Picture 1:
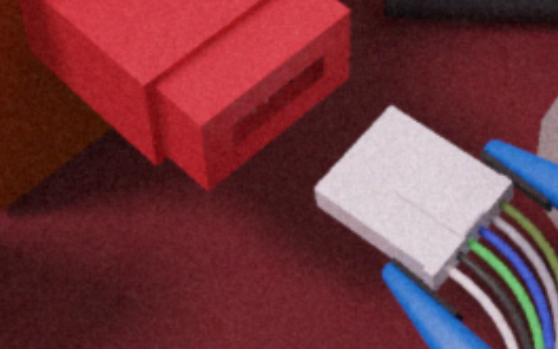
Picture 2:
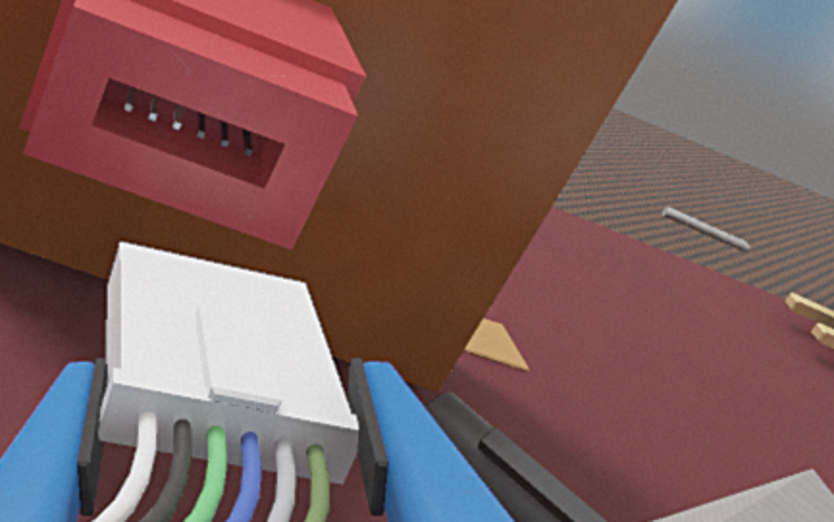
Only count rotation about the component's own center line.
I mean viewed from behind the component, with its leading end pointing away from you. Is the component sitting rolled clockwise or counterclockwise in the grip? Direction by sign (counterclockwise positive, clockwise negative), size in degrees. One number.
-17
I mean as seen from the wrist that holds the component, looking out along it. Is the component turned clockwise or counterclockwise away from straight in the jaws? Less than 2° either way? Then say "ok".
clockwise
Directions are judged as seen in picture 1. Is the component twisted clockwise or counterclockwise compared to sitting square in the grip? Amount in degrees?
clockwise, 17°
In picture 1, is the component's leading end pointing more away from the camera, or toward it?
away
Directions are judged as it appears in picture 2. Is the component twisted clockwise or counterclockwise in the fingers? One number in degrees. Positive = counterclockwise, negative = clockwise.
-17
